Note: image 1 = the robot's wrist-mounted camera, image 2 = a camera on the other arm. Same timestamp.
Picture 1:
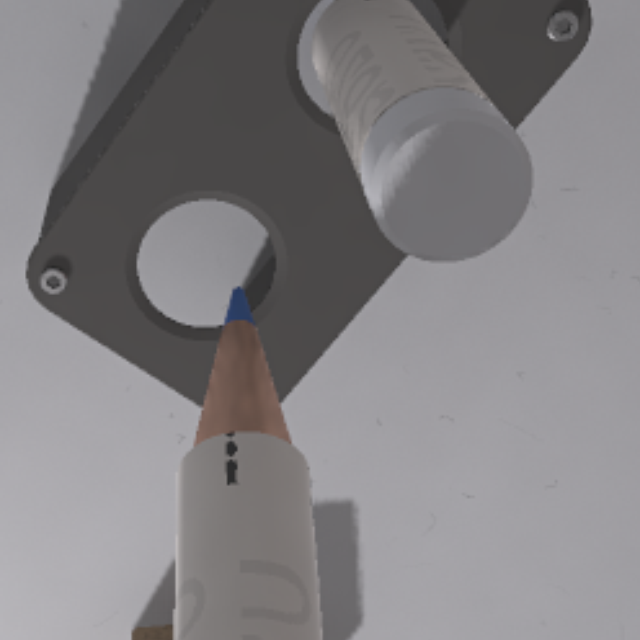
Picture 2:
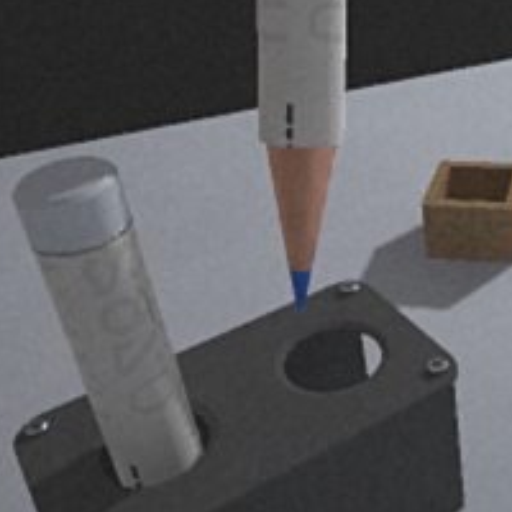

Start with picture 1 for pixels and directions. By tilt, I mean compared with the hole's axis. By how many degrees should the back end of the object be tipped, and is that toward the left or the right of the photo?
3°, toward the right.
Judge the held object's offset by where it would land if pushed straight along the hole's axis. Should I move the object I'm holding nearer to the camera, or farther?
I should move it farther.
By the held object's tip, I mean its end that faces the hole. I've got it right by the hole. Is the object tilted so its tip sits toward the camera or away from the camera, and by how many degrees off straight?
Tip toward the camera, 18°
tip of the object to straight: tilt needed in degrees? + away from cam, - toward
+18°
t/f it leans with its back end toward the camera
false
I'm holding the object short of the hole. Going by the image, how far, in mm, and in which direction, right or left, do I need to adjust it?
4.6 mm, left
